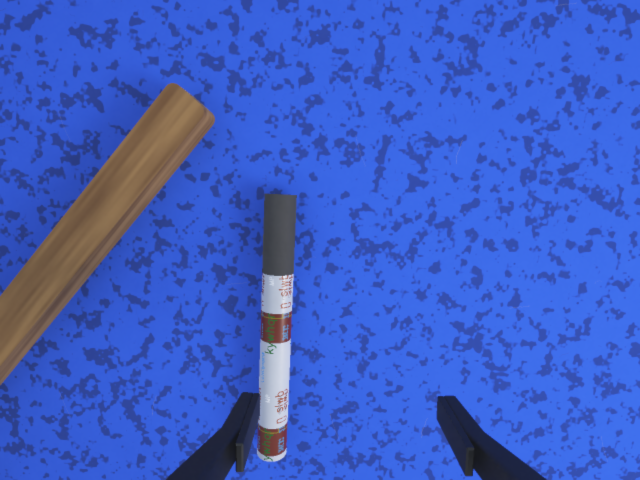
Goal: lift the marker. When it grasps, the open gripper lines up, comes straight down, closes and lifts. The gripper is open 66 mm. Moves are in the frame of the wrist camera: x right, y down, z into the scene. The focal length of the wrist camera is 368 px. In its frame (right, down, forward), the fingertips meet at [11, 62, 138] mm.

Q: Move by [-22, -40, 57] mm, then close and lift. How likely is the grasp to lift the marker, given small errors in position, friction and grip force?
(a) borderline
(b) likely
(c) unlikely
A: b
